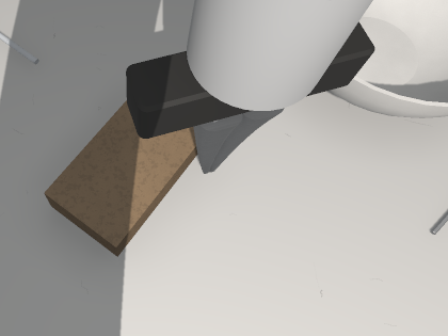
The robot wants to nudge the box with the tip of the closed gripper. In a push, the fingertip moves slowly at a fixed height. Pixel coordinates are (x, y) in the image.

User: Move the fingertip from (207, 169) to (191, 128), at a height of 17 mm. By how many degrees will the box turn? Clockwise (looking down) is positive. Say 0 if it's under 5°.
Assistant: -16
